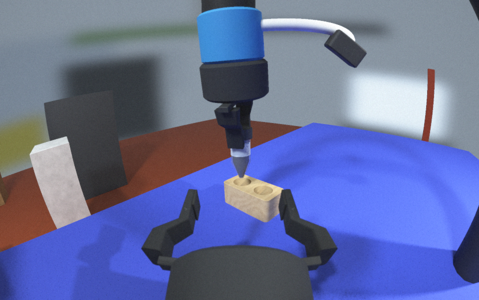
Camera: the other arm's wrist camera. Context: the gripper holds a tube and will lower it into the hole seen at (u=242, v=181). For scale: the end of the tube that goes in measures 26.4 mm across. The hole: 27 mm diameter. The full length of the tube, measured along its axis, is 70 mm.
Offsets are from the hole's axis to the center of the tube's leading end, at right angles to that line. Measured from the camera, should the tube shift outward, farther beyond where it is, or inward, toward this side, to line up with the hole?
Outward
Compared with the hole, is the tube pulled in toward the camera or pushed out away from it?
Pulled in
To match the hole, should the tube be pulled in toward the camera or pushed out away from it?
Pushed out
